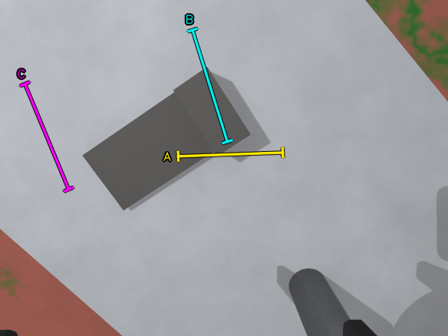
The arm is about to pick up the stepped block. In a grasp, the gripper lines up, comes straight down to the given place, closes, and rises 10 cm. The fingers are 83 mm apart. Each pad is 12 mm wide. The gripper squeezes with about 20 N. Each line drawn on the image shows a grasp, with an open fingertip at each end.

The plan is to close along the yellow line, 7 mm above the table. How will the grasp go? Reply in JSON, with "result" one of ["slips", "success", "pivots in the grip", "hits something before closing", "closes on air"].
{"result": "hits something before closing"}
